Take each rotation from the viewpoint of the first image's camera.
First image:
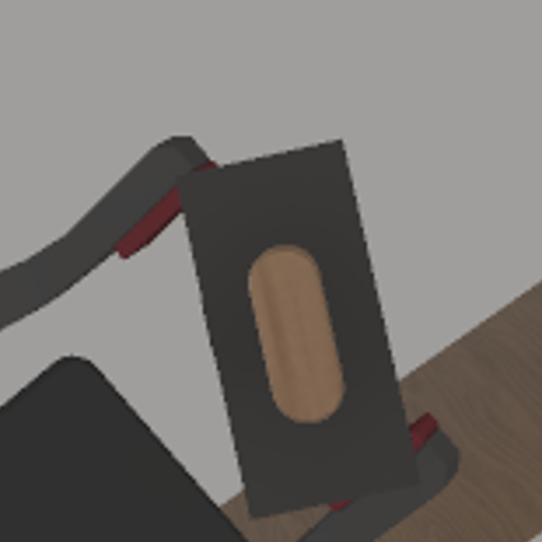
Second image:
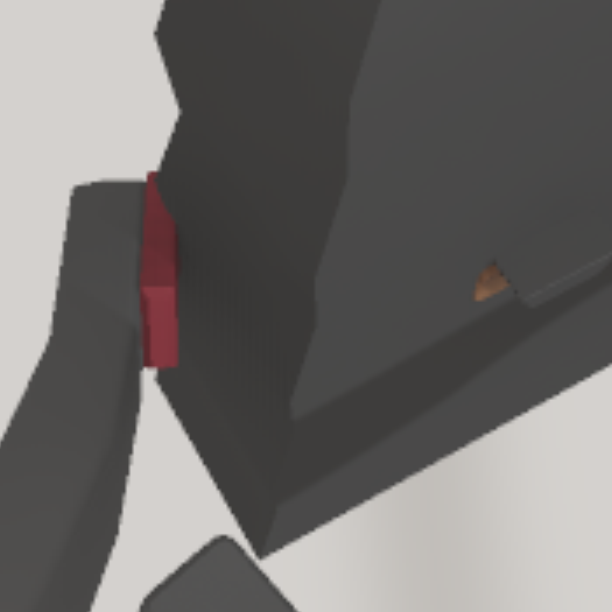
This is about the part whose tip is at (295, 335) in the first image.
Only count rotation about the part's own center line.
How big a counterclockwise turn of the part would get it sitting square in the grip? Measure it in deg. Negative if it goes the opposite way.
+28
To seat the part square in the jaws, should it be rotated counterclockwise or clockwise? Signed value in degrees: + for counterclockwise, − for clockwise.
+28
